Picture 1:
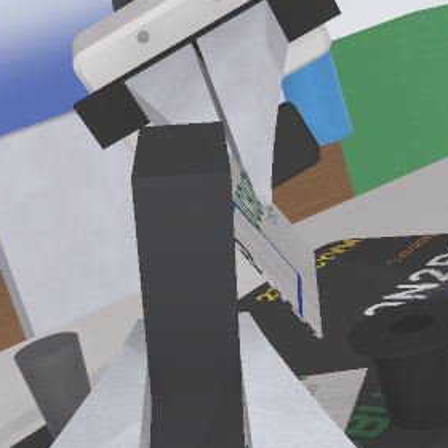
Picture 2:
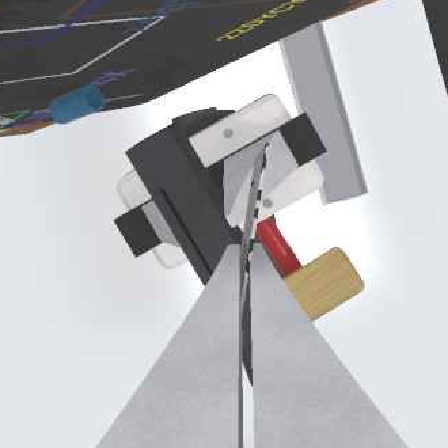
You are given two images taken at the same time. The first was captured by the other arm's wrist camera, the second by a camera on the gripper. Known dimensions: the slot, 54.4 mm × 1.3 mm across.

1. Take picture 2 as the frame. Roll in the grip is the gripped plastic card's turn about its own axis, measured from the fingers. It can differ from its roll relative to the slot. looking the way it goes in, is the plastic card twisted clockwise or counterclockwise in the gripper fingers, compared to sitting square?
clockwise
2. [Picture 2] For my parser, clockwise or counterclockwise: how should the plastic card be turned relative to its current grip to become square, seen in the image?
counterclockwise
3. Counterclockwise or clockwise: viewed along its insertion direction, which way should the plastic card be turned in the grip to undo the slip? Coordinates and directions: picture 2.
It should be turned counterclockwise in the grip.
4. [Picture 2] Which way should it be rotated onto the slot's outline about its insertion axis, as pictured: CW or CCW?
CCW
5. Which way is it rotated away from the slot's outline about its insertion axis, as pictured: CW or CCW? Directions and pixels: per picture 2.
CW
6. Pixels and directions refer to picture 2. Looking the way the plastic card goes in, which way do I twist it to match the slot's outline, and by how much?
Counterclockwise, 38°
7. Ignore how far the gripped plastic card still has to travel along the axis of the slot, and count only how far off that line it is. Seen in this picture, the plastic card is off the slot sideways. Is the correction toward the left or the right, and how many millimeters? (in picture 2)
Toward the left, 16 mm
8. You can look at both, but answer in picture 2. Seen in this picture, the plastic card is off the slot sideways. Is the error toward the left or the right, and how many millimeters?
Toward the right, 16 mm
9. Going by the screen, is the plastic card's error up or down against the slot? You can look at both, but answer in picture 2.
The error is up on the screen.
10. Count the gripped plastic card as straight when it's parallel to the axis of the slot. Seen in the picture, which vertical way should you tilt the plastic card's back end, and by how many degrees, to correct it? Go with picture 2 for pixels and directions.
Down, 10°
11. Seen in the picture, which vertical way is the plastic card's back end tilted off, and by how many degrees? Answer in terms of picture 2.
Up, 10°
